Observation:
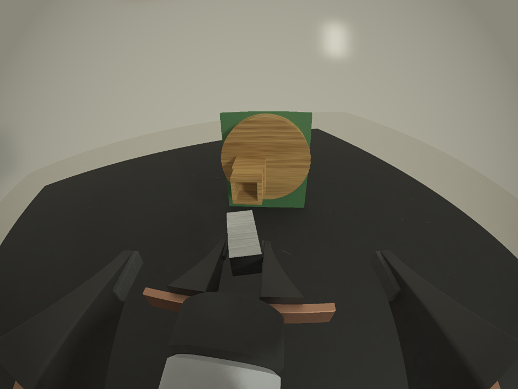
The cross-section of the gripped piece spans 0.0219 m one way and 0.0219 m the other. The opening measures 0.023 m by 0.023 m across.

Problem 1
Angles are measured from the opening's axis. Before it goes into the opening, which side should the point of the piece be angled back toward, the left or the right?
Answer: It should be angled back toward the right.
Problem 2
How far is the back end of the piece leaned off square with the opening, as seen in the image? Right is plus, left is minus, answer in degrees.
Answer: 13°
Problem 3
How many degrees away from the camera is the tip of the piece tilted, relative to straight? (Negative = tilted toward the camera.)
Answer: 3°
